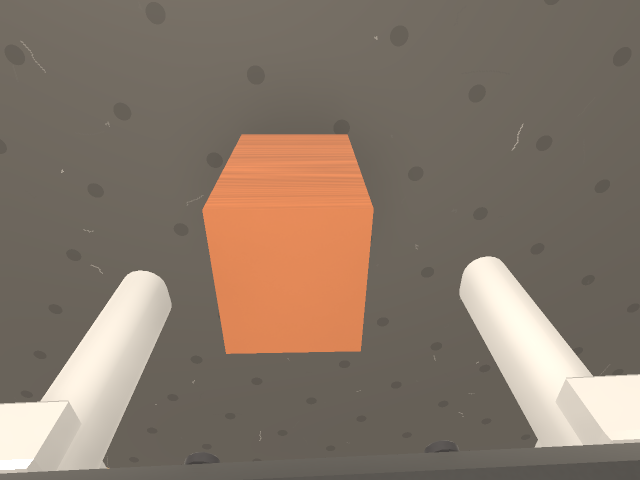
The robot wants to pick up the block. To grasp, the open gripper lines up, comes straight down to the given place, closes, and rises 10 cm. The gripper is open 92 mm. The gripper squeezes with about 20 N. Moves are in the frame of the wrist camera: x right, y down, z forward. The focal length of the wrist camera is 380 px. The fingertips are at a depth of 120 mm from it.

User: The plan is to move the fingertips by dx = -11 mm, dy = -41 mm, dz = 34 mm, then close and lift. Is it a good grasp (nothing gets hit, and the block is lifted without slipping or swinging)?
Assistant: Yes

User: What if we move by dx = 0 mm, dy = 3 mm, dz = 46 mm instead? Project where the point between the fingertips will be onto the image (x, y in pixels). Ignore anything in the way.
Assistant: (317, 280)

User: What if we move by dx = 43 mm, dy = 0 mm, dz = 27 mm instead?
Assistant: (426, 278)

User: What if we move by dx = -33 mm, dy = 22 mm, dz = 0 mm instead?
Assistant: (210, 358)

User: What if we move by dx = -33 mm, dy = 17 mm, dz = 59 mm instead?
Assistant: (247, 309)
